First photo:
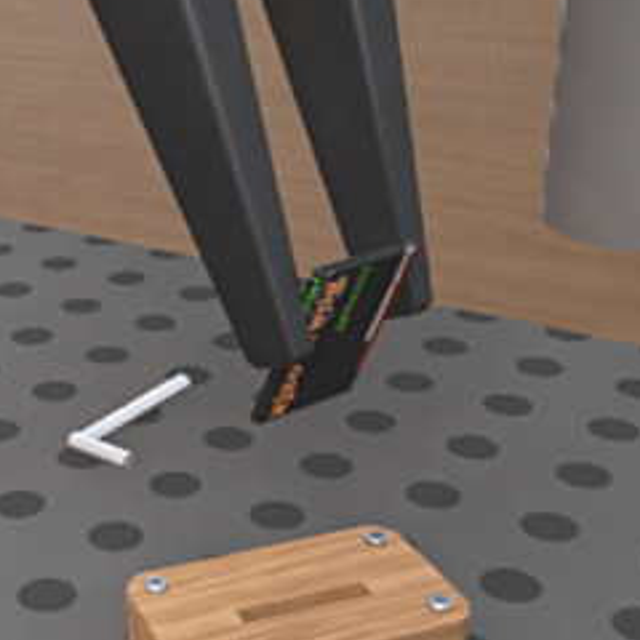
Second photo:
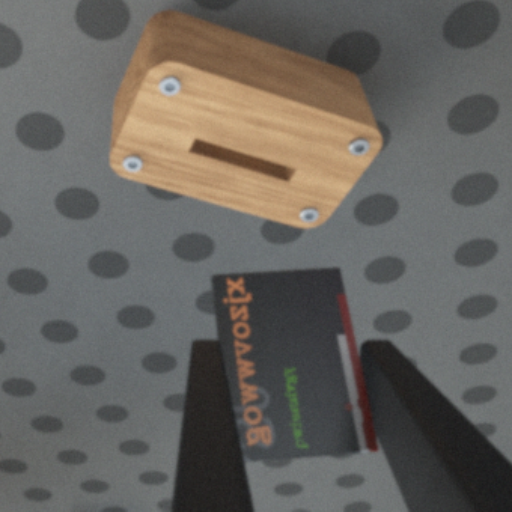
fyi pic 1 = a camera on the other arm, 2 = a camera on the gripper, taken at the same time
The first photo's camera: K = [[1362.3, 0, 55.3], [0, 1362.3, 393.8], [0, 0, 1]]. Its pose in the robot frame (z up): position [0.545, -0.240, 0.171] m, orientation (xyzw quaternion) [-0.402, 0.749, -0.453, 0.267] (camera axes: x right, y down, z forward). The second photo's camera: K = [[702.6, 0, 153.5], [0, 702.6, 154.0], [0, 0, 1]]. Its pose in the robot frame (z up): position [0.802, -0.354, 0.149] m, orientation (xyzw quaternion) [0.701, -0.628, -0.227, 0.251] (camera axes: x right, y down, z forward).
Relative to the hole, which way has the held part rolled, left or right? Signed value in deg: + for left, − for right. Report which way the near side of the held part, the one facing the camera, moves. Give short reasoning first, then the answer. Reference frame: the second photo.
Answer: Across its leading end, its midline runs from [211, 276] to [338, 268]
Matched to the hole, that would run from [217, 267] to [329, 277]
So it's rolled about 21° left
So: 21
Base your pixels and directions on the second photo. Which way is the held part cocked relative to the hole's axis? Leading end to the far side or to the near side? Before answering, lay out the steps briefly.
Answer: If it were straight, the held part would be seen about 50° from end-on
It's seen about 70° from end-on
Its tail end leans 70 - 50 = 20° to the far side, so its leading end points to the near side
So: Near side
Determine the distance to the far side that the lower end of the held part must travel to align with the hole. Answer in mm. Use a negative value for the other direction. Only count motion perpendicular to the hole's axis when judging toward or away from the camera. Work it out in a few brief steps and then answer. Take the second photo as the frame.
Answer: The second photo: leading end at [275, 272], hole at [243, 160]
The first photo: leading end at [300, 404], hole at [304, 602]
Let g be the gap along the axis, d the offset away from the second photo's camera, and s the offset to the right in the second photo
s ≈ 2.9 mm
In the second photo it looks 21.5 mm out along the axis: 0.65 g + 0.76 d - 0.01 s = 21.5
In the first photo it looks 34.1 mm out along the axis: 0.82 g - 0.28 d + 0.5 s = 34.1
Solving: g = 38.3 mm, d = -4.4 mm
So: 4.4
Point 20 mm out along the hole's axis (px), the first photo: [309, 509]
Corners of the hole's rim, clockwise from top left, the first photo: [234, 610], [362, 582], [373, 594], [244, 623]
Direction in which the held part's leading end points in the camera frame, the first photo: [-0.23, 0.75, 0.62]
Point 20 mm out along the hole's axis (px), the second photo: [252, 221]
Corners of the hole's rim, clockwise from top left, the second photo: [195, 138], [297, 169], [288, 182], [188, 151]
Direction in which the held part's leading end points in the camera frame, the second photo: [-0.07, -0.86, 0.51]
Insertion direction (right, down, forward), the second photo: [0.00, -0.64, 0.77]
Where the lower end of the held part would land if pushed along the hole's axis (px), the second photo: [253, 144]
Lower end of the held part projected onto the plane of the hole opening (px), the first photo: [291, 586]
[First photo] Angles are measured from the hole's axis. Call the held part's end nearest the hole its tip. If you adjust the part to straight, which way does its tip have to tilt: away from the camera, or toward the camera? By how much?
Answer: Toward the camera, 10 degrees
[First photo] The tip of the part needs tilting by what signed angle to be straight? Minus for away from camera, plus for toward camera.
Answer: +10°
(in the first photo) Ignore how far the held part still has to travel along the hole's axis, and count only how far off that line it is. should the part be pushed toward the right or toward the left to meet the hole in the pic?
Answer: toward the right
